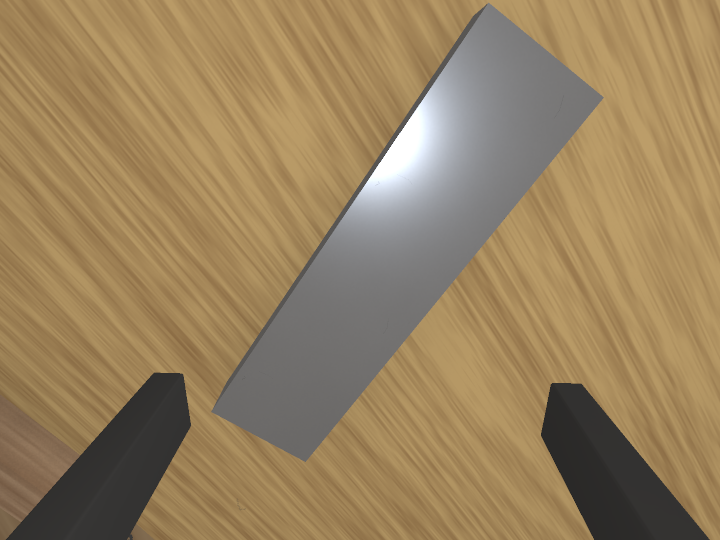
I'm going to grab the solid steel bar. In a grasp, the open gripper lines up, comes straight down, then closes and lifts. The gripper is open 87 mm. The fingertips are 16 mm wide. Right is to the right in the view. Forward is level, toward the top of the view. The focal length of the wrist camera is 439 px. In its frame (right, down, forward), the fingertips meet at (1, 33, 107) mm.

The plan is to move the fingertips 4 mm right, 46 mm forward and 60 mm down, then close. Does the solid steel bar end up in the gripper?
No.
